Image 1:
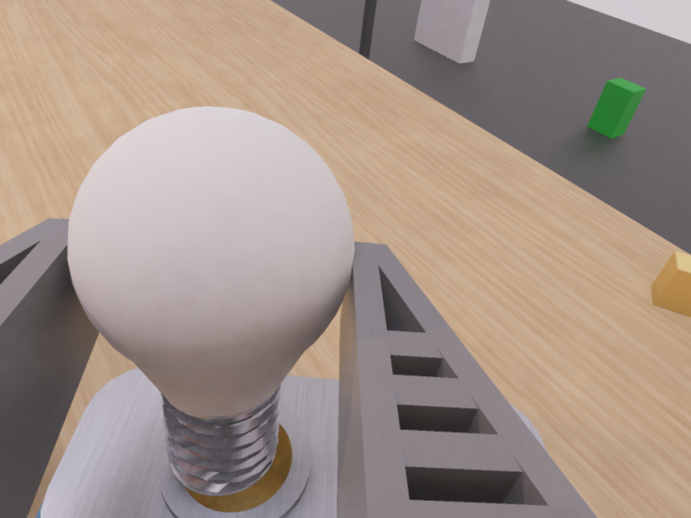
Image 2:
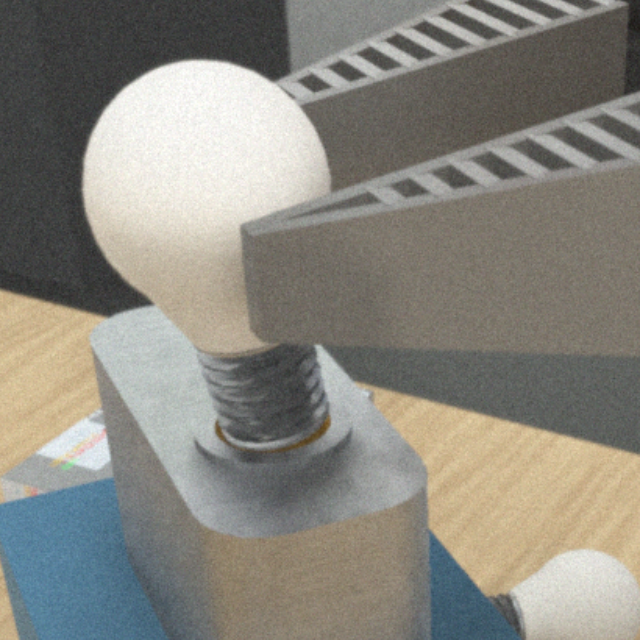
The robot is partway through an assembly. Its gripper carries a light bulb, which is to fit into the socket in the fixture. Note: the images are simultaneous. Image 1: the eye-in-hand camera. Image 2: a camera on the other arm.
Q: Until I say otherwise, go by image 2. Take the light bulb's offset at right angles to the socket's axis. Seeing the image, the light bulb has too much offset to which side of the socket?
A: The right
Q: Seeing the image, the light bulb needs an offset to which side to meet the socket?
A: The left
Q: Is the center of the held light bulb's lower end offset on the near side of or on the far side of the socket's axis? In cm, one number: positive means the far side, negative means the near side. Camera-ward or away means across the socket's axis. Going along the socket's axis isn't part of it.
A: -0.19
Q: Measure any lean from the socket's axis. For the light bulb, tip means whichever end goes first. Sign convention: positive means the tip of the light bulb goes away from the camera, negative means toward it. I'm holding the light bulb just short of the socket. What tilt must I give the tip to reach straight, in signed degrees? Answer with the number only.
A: -3
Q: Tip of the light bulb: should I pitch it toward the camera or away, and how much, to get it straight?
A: Toward, 3°
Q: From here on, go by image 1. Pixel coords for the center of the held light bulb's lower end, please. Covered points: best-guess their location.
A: [223, 450]
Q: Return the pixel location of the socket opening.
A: [236, 456]
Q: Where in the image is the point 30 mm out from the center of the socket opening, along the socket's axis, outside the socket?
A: [229, 330]
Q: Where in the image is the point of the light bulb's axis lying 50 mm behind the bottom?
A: [218, 140]
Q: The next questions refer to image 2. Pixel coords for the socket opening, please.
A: [272, 423]
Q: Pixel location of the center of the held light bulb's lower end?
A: [276, 420]
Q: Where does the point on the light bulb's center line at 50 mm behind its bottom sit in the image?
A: [180, 93]
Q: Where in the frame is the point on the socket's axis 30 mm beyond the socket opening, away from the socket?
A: [254, 232]
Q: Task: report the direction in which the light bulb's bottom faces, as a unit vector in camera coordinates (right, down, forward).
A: [0.17, 0.76, 0.63]
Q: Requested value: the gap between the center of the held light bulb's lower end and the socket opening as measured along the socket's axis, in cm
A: 0.15 cm
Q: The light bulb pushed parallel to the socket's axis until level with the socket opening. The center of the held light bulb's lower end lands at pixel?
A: [277, 429]
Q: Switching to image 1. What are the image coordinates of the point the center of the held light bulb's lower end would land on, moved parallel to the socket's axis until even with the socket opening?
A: [224, 455]
